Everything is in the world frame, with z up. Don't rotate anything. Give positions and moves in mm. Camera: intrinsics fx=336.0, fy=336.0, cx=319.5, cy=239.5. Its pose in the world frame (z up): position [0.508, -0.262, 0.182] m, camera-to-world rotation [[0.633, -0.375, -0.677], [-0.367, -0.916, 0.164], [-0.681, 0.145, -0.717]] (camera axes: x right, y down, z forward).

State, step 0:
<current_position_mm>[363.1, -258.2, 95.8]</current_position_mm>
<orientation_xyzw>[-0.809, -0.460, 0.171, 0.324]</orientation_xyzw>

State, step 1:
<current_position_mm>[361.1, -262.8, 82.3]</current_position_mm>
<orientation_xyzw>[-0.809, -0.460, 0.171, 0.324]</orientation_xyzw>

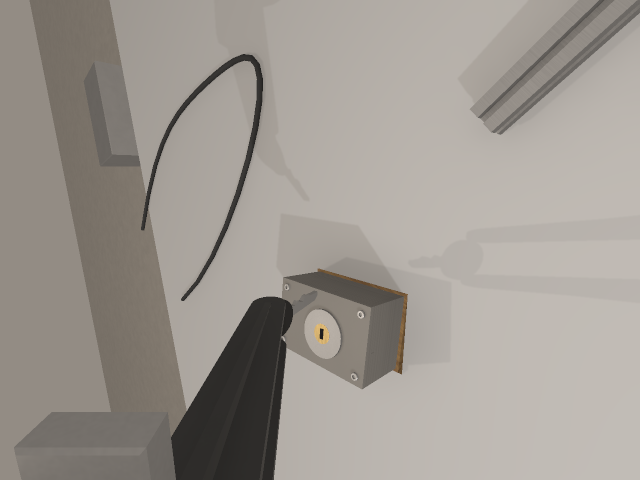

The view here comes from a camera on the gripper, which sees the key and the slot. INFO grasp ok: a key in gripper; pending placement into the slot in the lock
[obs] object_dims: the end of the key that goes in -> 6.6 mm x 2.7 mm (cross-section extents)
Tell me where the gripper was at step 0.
[363.1, -258.2, 95.8]
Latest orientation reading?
[-0.809, -0.460, 0.171, 0.324]
